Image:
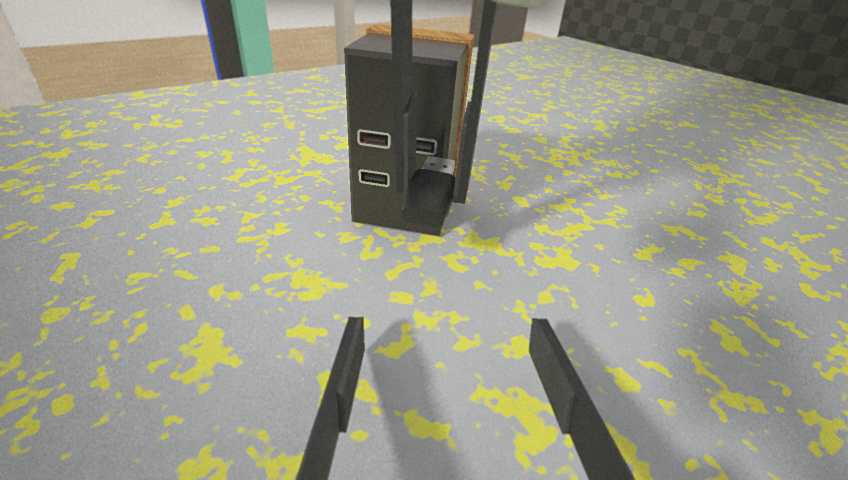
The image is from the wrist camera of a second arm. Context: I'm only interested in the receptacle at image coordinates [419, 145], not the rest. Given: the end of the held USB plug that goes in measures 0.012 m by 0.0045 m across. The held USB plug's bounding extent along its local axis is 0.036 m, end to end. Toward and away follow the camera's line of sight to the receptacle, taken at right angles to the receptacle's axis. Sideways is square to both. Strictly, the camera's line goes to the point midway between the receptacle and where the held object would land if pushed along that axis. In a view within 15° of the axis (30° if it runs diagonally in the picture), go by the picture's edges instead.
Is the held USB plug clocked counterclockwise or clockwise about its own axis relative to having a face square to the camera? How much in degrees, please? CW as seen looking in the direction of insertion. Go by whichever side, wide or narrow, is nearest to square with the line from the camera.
10° counterclockwise
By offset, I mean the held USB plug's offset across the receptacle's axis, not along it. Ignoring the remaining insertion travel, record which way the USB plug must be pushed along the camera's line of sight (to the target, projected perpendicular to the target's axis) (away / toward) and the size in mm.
Toward, 2 mm
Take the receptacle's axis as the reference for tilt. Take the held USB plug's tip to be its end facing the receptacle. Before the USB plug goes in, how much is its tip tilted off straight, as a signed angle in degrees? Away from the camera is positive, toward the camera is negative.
-9°
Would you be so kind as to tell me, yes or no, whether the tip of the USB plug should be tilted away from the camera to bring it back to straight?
Yes
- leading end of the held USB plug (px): [440, 162]
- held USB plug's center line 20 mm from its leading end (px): [431, 191]
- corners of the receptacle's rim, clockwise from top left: [405, 138], [434, 142], [433, 153], [405, 149]
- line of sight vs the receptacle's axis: 26°
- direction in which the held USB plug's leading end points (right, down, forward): [0.21, -0.69, 0.69]
